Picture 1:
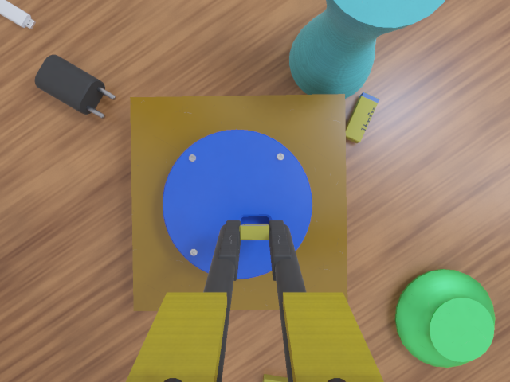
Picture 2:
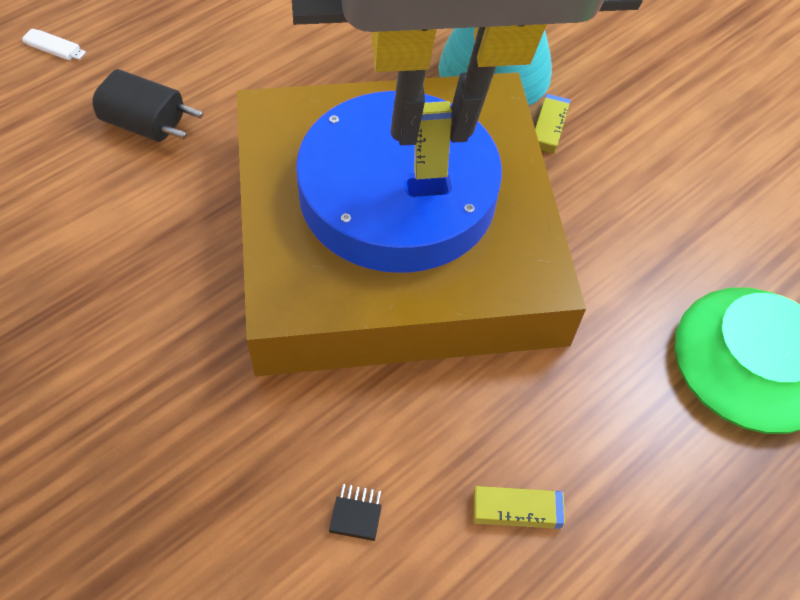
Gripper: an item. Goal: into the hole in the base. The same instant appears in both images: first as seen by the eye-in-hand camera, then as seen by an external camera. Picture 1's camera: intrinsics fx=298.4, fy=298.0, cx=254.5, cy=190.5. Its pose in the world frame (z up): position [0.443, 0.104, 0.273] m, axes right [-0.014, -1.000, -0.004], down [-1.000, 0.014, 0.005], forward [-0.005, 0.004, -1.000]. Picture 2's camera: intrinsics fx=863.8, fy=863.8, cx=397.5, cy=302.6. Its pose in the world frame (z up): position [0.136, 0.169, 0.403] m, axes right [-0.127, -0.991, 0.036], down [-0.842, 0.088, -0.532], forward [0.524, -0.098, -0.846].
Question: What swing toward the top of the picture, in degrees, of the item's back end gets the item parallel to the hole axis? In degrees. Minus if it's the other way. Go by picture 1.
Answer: -5
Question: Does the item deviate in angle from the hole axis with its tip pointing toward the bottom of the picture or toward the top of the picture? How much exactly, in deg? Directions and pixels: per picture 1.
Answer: Down, 5°
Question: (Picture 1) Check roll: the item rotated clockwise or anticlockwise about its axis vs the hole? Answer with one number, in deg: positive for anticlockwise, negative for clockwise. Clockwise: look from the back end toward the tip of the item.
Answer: -1
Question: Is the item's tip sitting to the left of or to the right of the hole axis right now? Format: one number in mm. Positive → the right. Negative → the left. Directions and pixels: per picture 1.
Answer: 0.6
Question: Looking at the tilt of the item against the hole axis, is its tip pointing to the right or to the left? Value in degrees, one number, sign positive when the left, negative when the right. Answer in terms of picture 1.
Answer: -1
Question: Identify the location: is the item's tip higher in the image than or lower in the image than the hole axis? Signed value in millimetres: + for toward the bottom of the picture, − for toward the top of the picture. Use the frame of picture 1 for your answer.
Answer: 1.6
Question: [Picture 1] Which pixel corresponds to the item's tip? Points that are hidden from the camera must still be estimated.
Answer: x=256, y=229
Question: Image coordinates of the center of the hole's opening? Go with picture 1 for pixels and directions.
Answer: x=255, y=225
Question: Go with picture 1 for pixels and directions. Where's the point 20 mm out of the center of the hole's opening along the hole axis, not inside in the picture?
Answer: x=255, y=229
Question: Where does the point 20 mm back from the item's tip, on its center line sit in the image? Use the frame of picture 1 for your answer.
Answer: x=255, y=231
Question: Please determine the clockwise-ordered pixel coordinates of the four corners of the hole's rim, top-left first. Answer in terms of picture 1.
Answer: x=240, y=216, x=269, y=216, x=269, y=234, x=240, y=234
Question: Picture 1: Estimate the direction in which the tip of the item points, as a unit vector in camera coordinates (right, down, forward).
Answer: [0.02, 0.09, 1.00]
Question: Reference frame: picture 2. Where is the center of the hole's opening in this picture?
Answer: x=427, y=184
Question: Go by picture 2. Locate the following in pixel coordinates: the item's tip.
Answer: x=430, y=173
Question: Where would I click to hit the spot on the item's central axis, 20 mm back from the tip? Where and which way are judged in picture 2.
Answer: x=432, y=143
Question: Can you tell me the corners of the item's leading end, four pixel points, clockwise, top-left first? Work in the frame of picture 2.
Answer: x=415, y=169, x=444, y=167, x=446, y=177, x=416, y=179
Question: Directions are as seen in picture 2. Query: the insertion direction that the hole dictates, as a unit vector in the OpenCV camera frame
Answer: [-0.04, 0.53, 0.85]
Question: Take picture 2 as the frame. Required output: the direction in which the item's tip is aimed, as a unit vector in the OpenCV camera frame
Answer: [-0.01, 0.61, 0.79]
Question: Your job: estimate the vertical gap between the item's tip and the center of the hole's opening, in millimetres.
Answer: 10.1 mm
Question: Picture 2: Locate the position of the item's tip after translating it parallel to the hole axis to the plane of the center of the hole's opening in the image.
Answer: x=429, y=186
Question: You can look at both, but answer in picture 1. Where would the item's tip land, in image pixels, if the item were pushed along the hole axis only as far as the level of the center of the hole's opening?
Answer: x=256, y=227
